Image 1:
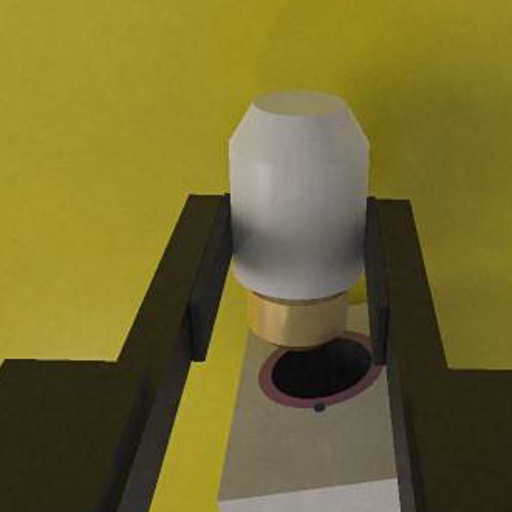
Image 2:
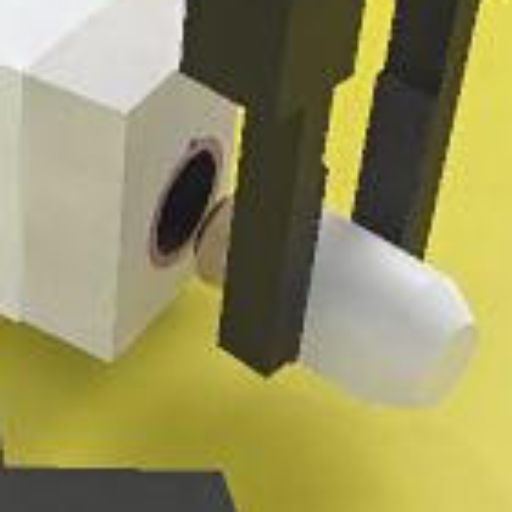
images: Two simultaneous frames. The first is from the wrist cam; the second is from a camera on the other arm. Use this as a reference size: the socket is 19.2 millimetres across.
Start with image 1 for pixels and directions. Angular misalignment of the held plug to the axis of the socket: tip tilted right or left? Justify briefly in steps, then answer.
Tip at (298, 331)
30 mm back along its center line: (299, 185)
If it were straight, that would be at (264, 188)
The difference has a component of 34.4 px right
At about 5.73 px/mm, that's 34.4 / 5.73 = 6.0 mm
Its back end leans asin(6.0 / 30) = 12° that way, so its tip points left
Answer: left
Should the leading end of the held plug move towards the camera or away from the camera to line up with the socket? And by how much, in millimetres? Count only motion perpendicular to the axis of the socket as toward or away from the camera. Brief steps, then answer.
Image 1: tip at (298, 331), socket at (321, 366)
Image 2: tip at (220, 227), socket at (186, 203)
Let g be the gap along the axis, d the offset away from image 1's camera, and s the offset to the right in image 1
s ≈ -2.8 mm
In image 1 it looks 7.4 mm out along the axis: 0.82 g + 0.57 d + 0.01 s = 7.4
In image 2 it looks 1.6 mm across the axis (down is positive): 0.63 d + 0.78 s = 1.6
Solving: g = 4.9 mm, d = 6.0 mm
Answer: towards, 6.0 mm
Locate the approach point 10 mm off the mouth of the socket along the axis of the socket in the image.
(311, 321)
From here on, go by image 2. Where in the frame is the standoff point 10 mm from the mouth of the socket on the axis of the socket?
(239, 225)
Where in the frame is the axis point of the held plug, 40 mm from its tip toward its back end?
(420, 350)
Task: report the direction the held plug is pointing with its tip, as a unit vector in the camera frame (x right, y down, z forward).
[-0.63, -0.46, 0.63]
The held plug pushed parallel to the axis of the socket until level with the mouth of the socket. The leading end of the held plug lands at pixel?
(195, 216)
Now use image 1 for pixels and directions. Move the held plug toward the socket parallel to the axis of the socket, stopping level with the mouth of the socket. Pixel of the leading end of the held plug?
(303, 352)
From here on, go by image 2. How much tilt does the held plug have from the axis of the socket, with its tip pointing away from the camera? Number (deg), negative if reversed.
+8
